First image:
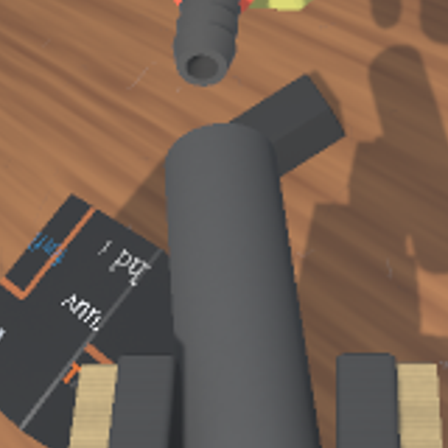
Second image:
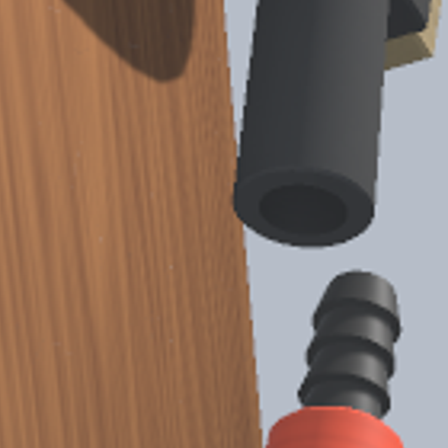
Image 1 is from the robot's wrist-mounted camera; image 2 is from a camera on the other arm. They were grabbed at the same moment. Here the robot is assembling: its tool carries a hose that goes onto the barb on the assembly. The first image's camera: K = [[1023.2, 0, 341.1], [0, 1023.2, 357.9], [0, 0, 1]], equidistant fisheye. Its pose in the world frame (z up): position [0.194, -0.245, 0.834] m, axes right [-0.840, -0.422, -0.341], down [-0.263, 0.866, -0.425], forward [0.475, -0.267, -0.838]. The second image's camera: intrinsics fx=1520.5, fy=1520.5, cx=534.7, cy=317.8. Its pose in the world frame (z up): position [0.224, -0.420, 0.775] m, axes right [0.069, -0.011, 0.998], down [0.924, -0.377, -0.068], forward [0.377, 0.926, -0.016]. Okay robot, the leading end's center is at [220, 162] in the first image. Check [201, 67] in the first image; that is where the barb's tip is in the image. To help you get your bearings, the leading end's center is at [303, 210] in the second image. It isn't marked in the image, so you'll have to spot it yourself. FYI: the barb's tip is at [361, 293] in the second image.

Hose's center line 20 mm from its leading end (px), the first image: [235, 302]
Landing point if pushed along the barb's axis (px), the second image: [286, 291]
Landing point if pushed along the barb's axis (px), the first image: [226, 105]
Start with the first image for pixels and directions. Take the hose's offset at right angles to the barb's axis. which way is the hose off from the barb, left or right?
right
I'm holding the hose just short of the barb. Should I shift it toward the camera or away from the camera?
I should shift it toward the camera.
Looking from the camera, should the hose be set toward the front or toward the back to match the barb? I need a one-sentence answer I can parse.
It should be set toward the front.
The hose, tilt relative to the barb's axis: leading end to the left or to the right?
Left
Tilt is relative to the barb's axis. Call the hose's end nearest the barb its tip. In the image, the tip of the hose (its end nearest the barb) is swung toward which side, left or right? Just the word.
left
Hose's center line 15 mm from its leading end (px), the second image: [315, 81]
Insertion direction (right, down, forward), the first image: [-0.01, -0.84, 0.55]
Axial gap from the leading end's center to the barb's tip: 9.5 mm
